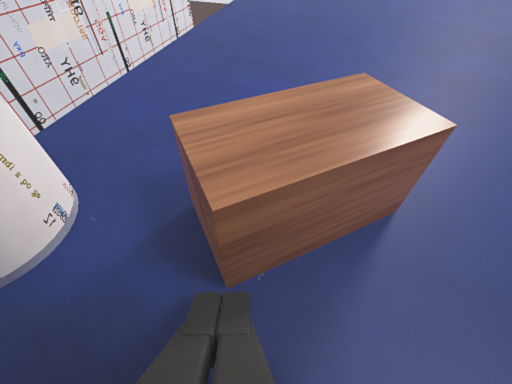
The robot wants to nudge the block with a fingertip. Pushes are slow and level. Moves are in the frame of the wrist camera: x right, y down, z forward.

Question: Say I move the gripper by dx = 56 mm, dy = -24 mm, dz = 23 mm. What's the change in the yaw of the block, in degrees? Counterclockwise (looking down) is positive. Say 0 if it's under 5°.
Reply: 0

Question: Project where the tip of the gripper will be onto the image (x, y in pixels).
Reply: [353, 229]
